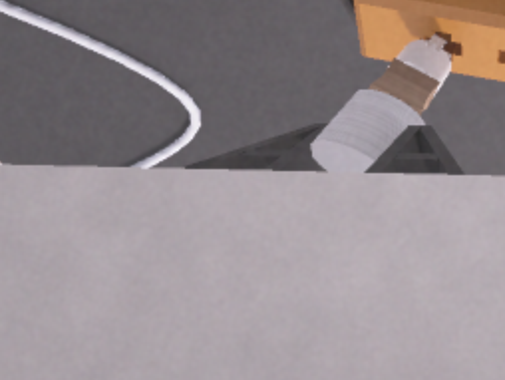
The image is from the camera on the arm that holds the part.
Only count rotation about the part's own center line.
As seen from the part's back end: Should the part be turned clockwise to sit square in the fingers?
no

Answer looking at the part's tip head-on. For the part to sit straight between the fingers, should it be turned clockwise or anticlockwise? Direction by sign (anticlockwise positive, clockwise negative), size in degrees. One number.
-29

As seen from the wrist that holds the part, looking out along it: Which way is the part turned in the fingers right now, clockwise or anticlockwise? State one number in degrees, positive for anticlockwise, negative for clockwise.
-29

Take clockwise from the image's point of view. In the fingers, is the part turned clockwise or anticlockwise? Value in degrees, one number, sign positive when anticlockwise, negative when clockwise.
-29
